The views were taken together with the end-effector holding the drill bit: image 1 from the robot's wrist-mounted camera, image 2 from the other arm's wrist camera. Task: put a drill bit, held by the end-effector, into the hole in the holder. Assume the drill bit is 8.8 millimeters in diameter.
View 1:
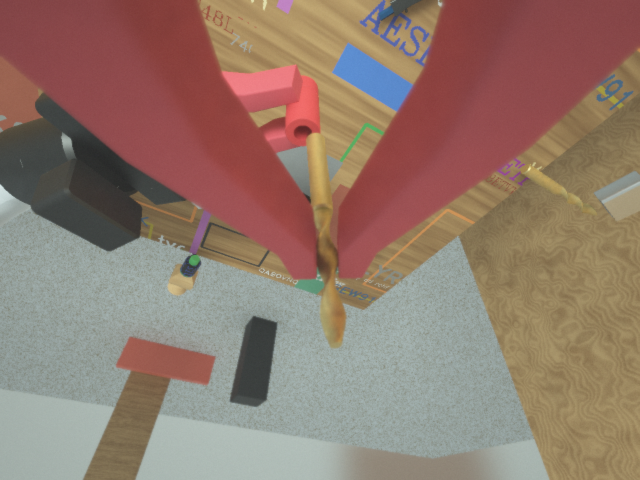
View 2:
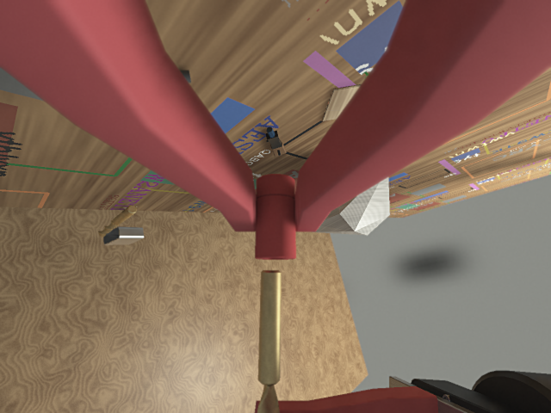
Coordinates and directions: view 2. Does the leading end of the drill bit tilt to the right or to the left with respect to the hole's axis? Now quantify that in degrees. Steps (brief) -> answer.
Leading end at [271, 270]
50 mm back along its center line: [268, 400]
If it were straight, that would be at [270, 402]
The difference has a component of 2.1 px to the left
At about 2.56 px/mm, that's 2.1 / 2.56 = 0.8 mm
Its back end leans asin(0.8 / 50) = 1° that way, so its leading end points to the right
So: 1° right

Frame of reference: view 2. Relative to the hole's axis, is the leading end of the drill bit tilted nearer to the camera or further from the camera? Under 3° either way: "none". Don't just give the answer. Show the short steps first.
If it were straight, the drill bit would be seen about 89° from end-on
It's seen about 91° from end-on
Its back end leans 91 - 89 = 2° further from the camera, so its leading end points nearer to the camera
So: none

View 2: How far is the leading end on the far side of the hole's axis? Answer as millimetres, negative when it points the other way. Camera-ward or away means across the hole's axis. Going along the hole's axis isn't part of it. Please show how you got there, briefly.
View 2: leading end at [271, 270], hole at [275, 258]
View 1: leading end at [315, 139], hole at [302, 133]
Let g be the gap along the axis, d the offset away from view 2's camera, and s the offset to the right in view 2
s ≈ -1.9 mm
In view 2 it looks 4.9 mm out along the axis: 1.0 g + 0.06 d = 4.9
In view 1 it looks 5.9 mm across the axis (right is positive): 0.94 d - 0.35 s = 5.9
Solving: g = 4.6 mm, d = 5.6 mm
So: 5.6

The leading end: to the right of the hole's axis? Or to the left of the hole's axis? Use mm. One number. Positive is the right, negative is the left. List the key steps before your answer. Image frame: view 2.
Leading end at [271, 270], hole at [275, 258]
Gap along the axis ≈ 4.5 mm
Pushed straight in, it lands at [271, 259]
Its miss has a component of 4.4 px to the left
Scale that way ≈ 2.34 px/mm
Offset = 4.4 / 2.34 = 1.9 mm
So: -1.9
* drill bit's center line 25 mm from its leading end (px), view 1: [319, 178]
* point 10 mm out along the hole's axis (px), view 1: [303, 147]
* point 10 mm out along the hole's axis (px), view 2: [275, 283]
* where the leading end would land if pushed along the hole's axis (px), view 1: [315, 132]
